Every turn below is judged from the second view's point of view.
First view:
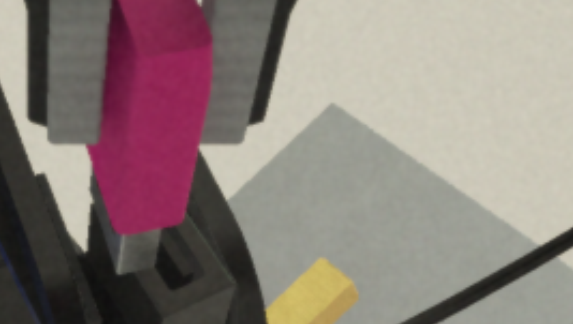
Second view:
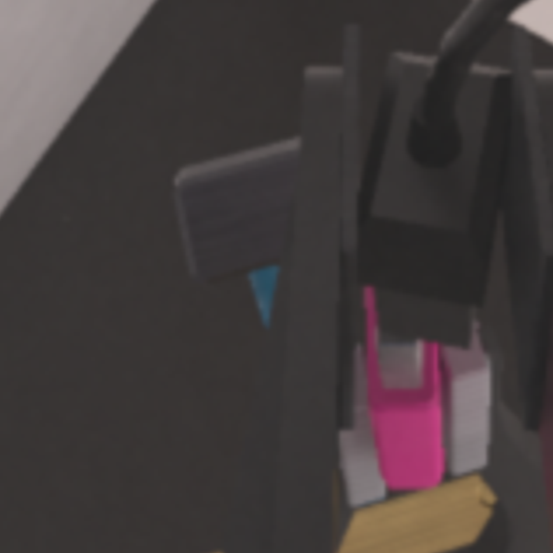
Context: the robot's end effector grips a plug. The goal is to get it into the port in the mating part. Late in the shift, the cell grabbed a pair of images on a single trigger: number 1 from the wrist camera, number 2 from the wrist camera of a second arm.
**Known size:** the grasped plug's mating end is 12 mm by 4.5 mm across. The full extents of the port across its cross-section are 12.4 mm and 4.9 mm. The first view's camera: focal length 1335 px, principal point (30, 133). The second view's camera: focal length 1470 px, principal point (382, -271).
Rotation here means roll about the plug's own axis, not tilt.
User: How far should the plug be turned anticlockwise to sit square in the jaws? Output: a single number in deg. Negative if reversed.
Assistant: 14
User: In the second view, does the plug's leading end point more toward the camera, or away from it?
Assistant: toward
